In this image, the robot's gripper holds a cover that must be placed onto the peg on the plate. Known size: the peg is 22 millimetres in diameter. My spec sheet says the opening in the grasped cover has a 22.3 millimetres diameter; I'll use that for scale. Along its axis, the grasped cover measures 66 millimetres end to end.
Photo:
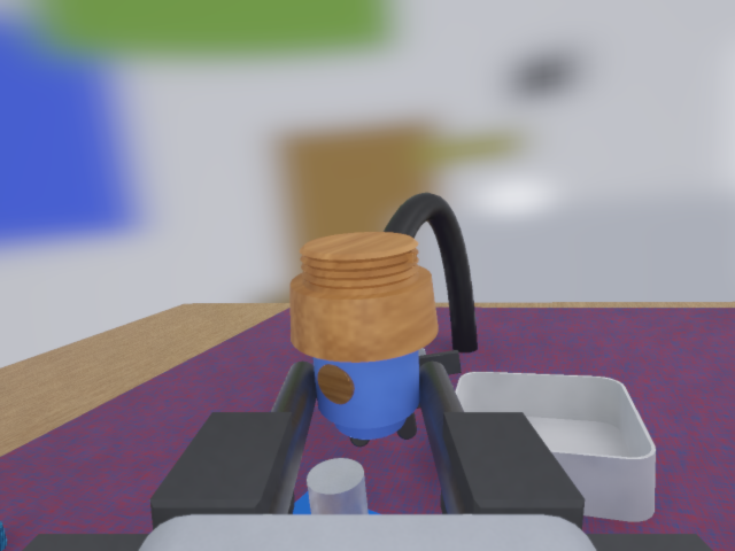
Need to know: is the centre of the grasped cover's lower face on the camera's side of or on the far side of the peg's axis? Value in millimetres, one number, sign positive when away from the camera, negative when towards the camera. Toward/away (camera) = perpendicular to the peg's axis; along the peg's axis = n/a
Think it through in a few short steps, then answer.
Lower end at x=369, y=417, peg at x=335, y=475
Gap along the axis ≈ 23.5 mm
Pushed straight on, it lands at x=375, y=474
Its miss has a component of 5.5 px towards the camera
Scale that way ≈ 1.61 px/mm
Offset = 5.5 / 1.61 = 3.4 mm
So: -3.4
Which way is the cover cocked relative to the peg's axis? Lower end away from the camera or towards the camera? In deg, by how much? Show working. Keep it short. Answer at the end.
If it were straight, the cover would be seen about 62° from end-on
It's seen about 57° from end-on
Its tail end leans 62 - 57 = 5° towards the camera, so its lower end points away from the camera
So: Away, 5°
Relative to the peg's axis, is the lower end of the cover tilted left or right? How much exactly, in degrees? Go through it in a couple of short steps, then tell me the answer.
Lower end at x=369, y=417
50 mm back along its center line: x=361, y=288
If it were straight, that would be at x=356, y=285
The difference has a component of 4.0 px right
At about 2.9 px/mm, that's 4.0 / 2.9 = 1.4 mm
Its tail end leans asin(1.4 / 50) = 2° that way, so its lower end points left
So: Left, 2°
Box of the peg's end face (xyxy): [306, 458, 363, 494]
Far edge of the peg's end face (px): x=334, y=458
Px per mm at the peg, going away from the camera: 1.6
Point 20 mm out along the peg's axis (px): x=329, y=427
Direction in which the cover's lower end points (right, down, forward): [0.06, 0.96, 0.27]
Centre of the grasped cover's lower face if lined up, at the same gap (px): x=328, y=418
